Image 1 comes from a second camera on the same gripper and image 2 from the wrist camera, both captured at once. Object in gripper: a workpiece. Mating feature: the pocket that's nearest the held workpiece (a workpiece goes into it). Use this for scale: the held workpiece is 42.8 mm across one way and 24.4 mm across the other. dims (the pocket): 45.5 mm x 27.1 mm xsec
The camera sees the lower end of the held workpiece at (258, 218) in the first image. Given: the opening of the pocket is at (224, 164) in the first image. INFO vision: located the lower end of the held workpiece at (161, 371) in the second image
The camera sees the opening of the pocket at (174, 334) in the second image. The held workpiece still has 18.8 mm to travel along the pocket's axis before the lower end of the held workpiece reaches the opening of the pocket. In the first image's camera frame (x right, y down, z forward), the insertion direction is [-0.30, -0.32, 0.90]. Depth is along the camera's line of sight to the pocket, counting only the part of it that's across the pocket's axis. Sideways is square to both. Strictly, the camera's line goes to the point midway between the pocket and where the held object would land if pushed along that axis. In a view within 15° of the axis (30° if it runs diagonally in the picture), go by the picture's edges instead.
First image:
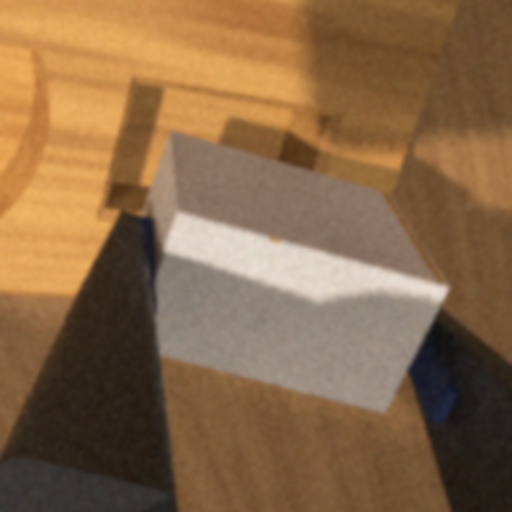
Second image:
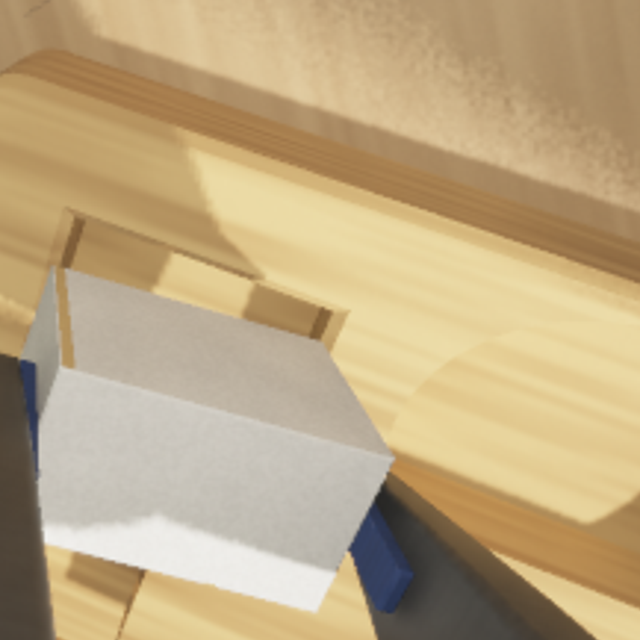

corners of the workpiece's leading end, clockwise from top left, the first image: (170, 129), (388, 192), (339, 300), (131, 243)
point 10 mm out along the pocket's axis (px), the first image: (244, 184)
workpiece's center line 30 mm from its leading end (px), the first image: (285, 311)
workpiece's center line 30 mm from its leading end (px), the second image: (192, 488)
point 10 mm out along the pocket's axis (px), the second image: (164, 361)
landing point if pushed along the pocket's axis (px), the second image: (180, 319)
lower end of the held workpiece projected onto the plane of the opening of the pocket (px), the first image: (220, 178)

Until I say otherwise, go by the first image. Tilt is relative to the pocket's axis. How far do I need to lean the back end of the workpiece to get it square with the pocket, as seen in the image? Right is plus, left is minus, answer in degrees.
13°

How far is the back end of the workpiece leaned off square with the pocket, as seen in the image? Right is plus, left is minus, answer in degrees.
-13°

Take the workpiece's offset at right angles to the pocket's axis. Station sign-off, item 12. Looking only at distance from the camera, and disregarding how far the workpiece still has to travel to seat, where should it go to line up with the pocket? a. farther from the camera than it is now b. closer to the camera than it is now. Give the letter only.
b

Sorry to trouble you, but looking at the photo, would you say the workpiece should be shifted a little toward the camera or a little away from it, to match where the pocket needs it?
toward

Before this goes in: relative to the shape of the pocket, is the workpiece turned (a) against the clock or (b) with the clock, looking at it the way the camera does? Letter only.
b

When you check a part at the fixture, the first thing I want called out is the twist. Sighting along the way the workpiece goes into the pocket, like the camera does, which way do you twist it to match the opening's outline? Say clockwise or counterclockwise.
counterclockwise
